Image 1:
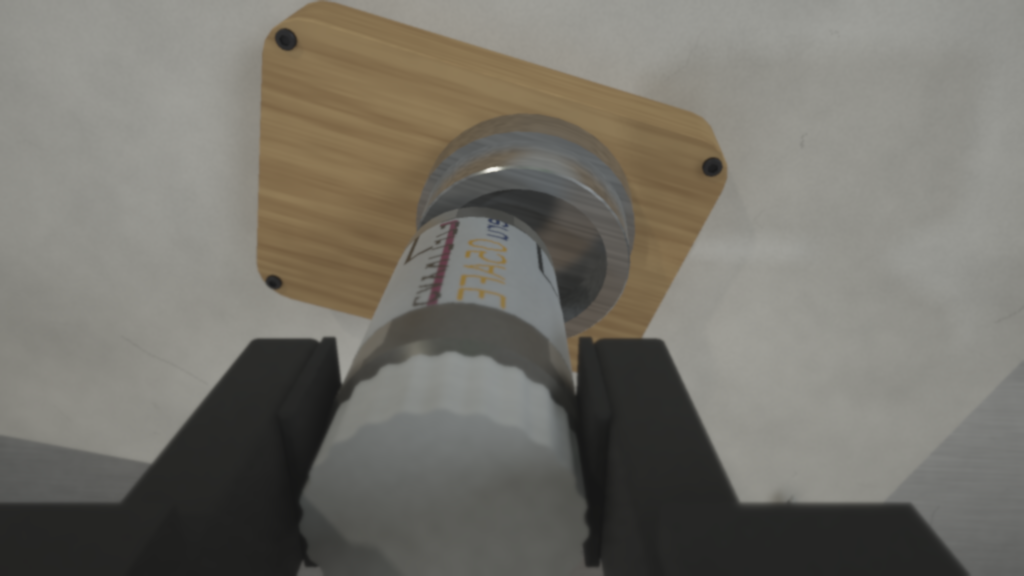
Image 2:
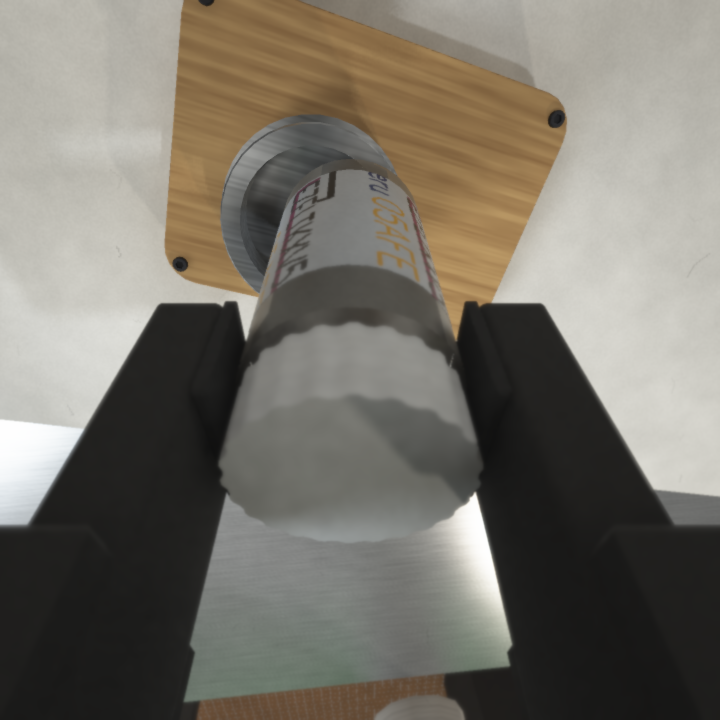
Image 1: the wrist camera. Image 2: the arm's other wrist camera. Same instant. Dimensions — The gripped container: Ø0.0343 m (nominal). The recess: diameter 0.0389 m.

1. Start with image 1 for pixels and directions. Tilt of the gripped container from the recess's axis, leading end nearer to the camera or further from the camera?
Further
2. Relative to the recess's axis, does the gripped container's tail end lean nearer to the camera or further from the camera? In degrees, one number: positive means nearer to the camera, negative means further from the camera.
14
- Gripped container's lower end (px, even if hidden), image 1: [477, 279]
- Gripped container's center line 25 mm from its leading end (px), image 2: [350, 279]
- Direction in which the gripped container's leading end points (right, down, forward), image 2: [0.00, -0.67, 0.74]
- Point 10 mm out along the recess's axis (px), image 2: [315, 235]
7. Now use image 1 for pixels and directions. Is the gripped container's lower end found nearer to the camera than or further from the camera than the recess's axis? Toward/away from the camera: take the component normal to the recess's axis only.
Further
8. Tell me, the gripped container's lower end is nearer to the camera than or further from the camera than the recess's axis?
Further
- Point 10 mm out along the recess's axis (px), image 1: [517, 292]
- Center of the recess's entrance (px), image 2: [314, 227]
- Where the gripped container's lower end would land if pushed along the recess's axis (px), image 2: [349, 224]
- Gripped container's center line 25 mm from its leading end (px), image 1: [470, 331]
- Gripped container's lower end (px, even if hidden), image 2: [350, 227]
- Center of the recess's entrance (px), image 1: [520, 265]
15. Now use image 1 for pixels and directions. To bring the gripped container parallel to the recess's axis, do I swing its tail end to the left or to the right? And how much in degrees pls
2° left
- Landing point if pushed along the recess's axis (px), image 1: [480, 266]
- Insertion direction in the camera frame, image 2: [-0.08, -0.47, 0.88]
